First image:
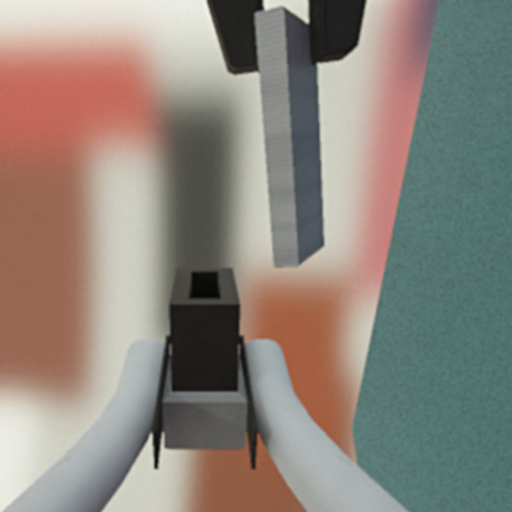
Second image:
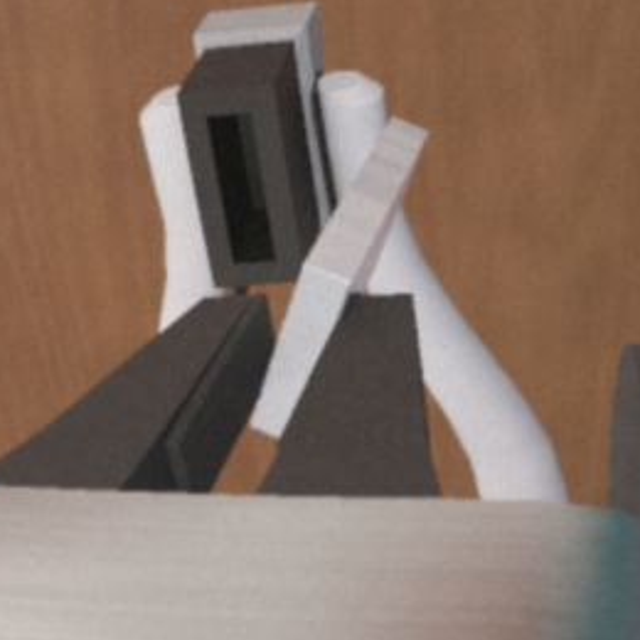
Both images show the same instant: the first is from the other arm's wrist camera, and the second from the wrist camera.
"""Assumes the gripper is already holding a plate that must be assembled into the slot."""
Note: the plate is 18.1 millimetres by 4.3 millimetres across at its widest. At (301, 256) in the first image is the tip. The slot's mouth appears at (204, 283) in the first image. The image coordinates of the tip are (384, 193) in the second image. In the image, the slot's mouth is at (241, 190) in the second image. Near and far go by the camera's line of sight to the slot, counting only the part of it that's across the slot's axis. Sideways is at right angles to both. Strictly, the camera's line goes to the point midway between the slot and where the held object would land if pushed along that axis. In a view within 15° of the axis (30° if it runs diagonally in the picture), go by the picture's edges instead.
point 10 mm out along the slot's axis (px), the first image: (204, 228)
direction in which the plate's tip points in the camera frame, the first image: [0.12, 0.93, 0.34]
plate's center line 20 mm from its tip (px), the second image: (342, 272)
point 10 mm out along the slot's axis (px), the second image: (225, 229)
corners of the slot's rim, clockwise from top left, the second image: (205, 116), (251, 112), (277, 261), (233, 264)
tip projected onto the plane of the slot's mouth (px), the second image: (387, 175)
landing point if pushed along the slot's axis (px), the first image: (299, 283)
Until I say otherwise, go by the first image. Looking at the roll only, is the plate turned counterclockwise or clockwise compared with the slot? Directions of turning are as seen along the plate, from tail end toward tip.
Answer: clockwise
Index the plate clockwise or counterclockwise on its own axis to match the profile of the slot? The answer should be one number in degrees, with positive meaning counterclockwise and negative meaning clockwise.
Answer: +26
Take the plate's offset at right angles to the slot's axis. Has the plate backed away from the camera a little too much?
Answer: Yes
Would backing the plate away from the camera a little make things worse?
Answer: Yes
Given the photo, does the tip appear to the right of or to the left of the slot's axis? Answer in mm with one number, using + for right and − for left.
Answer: +17
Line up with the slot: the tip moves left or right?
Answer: left
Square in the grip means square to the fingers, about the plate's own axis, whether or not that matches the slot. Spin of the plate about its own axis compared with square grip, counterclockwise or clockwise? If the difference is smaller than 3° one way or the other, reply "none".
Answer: clockwise
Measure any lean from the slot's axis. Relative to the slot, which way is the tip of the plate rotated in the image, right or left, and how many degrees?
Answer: Right, 7 degrees
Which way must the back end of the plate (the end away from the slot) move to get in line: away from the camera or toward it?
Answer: Toward it
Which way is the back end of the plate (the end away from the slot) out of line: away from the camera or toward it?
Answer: Away from the camera
